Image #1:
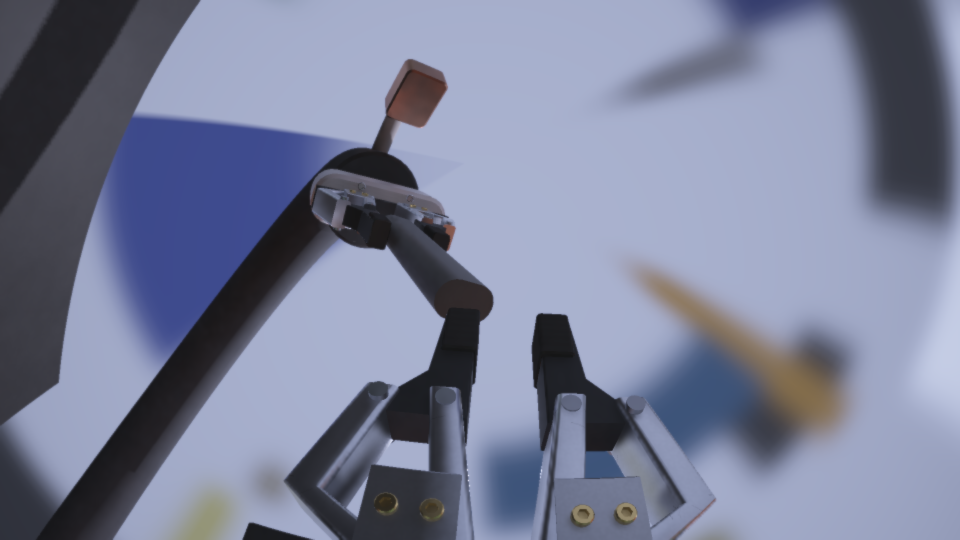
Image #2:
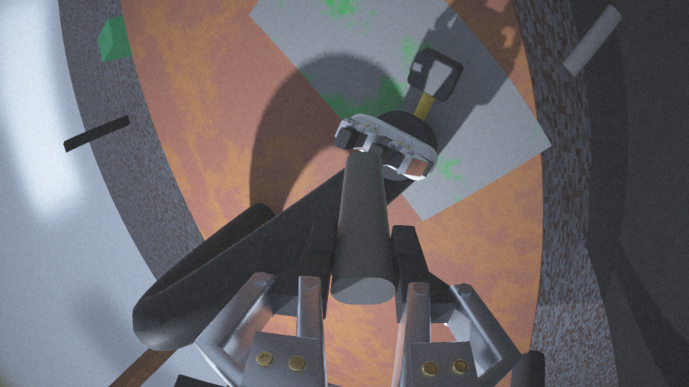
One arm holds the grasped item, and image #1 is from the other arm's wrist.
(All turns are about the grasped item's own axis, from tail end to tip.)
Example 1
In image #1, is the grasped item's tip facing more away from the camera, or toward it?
Toward
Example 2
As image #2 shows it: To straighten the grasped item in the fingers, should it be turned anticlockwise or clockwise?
Clockwise
